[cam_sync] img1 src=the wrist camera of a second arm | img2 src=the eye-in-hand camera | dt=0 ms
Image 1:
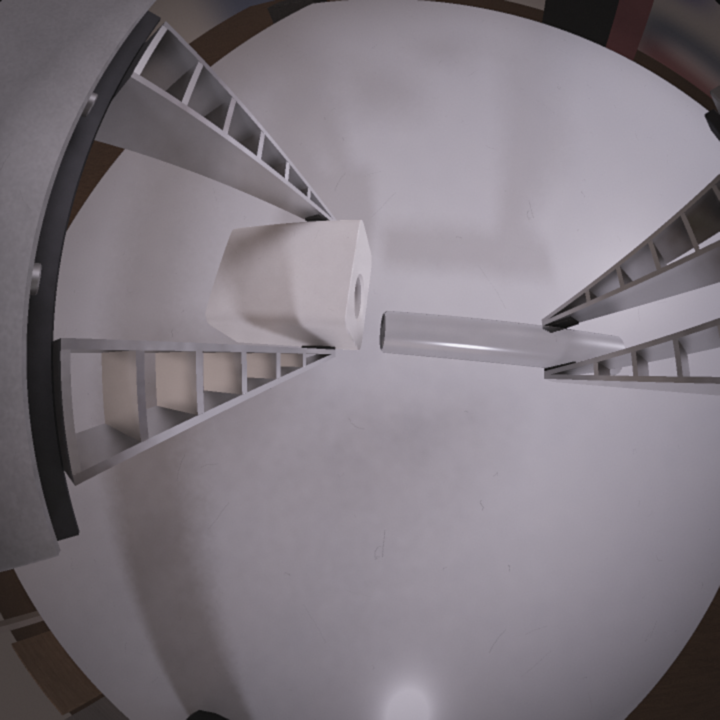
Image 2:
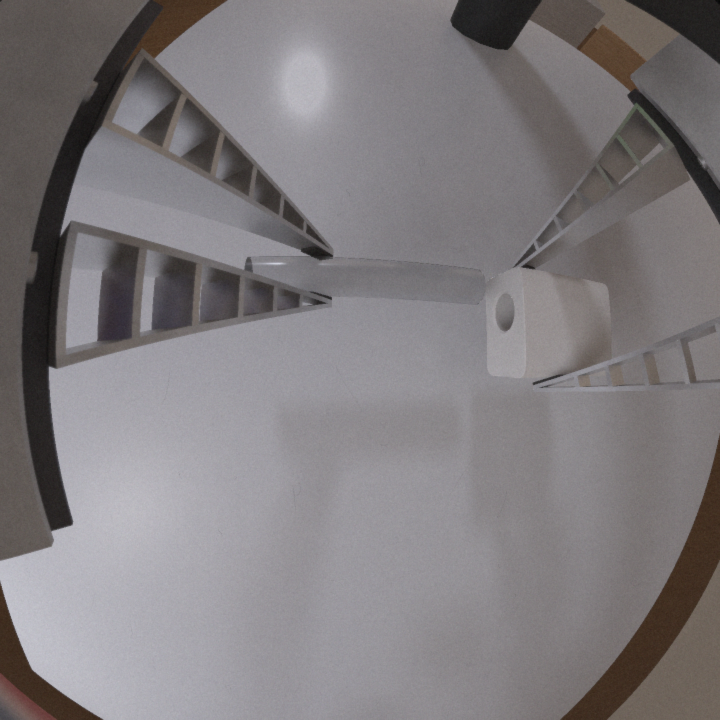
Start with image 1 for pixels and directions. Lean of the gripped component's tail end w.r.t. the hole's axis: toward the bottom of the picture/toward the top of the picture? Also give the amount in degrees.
1° down
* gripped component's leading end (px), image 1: (382, 331)
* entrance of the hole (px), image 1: (359, 298)
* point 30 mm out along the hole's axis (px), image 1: (439, 302)
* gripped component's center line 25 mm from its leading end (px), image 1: (449, 337)
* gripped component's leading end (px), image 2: (477, 287)
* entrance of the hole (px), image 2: (502, 312)
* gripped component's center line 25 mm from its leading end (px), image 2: (424, 282)
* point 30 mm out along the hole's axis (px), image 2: (439, 308)
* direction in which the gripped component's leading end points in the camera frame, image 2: [0.99, 0.01, 0.12]
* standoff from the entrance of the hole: 9.4 mm
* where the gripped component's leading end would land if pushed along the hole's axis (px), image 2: (496, 289)
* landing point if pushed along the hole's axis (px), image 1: (358, 330)
